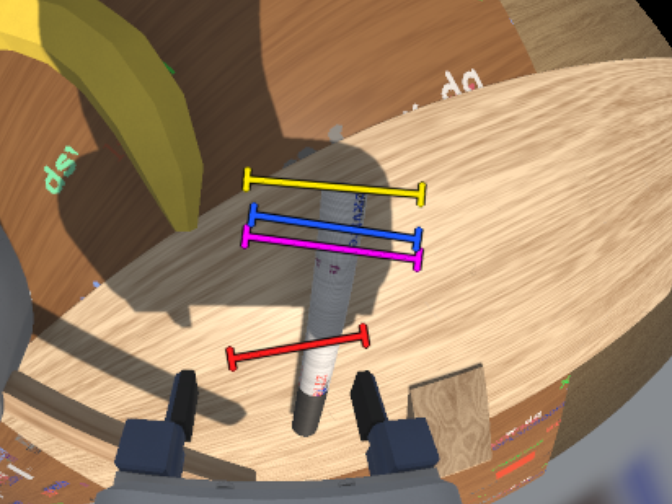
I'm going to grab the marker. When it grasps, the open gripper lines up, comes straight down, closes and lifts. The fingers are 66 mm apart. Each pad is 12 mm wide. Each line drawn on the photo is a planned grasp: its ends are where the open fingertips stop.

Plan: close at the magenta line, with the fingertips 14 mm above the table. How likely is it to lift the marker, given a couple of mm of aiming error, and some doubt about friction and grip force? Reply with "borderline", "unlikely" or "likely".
unlikely
